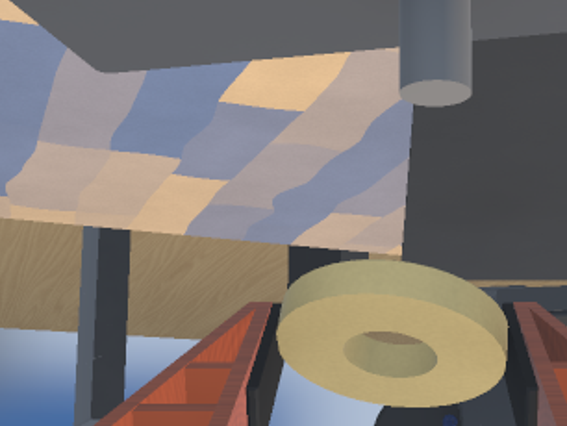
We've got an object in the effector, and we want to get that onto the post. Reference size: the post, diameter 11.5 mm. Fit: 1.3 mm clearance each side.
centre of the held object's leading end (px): (394, 321)
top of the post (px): (435, 93)
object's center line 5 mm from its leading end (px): (390, 350)
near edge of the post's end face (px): (436, 79)
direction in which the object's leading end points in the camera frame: [0.12, -0.86, 0.50]
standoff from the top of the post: 37.2 mm
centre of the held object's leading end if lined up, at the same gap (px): (437, 325)
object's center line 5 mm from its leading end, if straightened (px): (394, 354)
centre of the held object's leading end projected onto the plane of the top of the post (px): (394, 85)
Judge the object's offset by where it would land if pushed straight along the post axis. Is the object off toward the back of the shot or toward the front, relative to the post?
Toward the front
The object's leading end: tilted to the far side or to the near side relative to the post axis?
far side
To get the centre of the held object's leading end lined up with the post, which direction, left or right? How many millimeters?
6.4 mm right
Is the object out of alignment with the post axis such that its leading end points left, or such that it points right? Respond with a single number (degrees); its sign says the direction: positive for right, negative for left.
6.5
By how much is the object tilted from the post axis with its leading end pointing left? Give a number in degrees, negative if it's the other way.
-6.5
